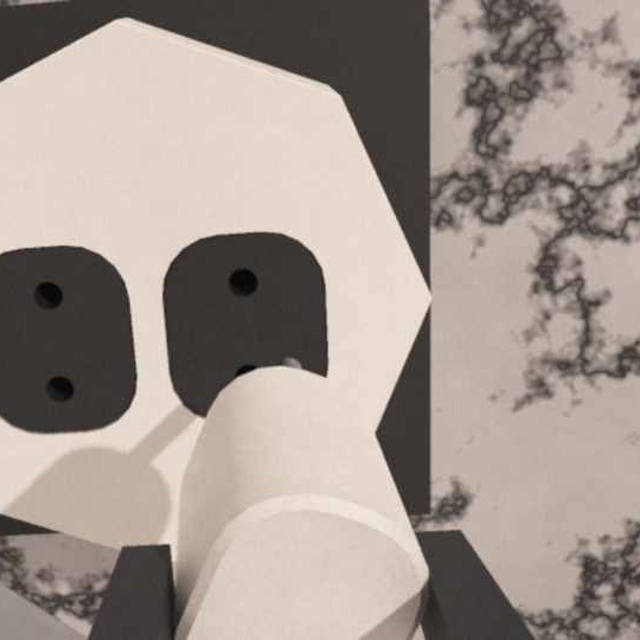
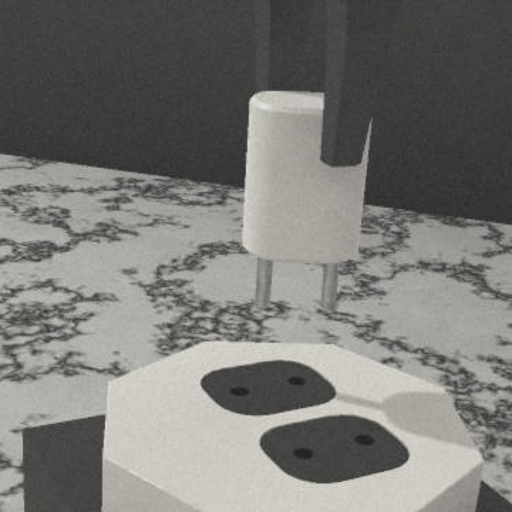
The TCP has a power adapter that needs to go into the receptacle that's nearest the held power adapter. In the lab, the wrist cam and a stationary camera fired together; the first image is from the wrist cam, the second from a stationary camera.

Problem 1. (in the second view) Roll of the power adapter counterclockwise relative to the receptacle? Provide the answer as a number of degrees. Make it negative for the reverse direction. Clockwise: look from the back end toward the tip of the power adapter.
-24.5

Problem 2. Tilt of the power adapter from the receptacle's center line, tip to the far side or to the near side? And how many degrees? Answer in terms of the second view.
near side, 0.6°

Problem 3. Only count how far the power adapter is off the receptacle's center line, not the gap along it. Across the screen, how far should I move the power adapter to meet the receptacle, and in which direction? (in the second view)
5.5 mm to the left

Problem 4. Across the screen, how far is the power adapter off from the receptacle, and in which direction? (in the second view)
5.5 mm to the right

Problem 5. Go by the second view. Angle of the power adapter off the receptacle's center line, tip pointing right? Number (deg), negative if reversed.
0.8

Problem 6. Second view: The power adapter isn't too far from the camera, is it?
Yes, it is.

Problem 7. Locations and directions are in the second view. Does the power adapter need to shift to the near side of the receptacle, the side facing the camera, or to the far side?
near

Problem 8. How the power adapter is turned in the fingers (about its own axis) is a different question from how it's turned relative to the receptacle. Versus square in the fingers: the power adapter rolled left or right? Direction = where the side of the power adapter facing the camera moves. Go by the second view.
left

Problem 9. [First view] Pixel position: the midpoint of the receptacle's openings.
(246, 331)

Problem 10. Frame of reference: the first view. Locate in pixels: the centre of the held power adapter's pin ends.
(267, 418)

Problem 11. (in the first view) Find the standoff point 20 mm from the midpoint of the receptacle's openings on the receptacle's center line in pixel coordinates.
(248, 369)

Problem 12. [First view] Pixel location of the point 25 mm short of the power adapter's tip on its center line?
(277, 487)

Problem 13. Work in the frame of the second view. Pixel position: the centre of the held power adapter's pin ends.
(295, 307)

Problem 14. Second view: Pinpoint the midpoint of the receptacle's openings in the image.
(268, 386)

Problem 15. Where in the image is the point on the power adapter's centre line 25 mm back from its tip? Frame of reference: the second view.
(301, 224)

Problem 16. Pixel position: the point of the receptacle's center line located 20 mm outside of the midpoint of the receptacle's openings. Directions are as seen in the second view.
(274, 323)

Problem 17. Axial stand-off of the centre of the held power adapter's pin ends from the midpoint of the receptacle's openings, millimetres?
22.9 mm

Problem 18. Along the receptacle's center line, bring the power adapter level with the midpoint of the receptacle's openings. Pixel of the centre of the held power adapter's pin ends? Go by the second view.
(288, 378)

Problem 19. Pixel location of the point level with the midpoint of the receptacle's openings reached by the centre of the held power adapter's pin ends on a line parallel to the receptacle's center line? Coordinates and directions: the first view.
(261, 369)
